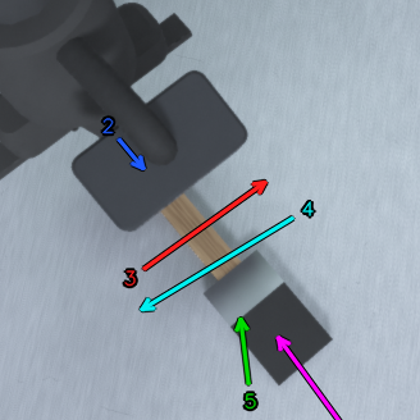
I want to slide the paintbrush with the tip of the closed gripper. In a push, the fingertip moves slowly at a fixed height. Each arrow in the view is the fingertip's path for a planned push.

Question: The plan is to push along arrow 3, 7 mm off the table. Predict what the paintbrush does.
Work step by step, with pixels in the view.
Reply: The push goes from (144, 268) to (264, 182).
In the view, it goes mostly right.
The center of mass is at (233, 276).
The push's line passes above the center of mass.
Pushing right, above the center of mass, turns it clockwise.
Answer: It slides, and turns clockwise by about 45° (seen from above).
